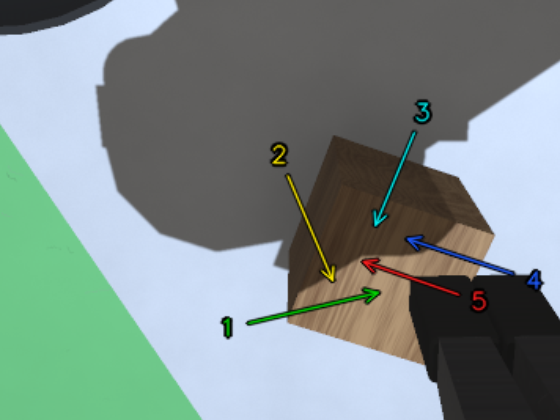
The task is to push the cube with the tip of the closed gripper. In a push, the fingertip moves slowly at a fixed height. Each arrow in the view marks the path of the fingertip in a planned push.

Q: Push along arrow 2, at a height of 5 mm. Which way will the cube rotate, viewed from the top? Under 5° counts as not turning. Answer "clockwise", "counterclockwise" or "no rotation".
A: counterclockwise
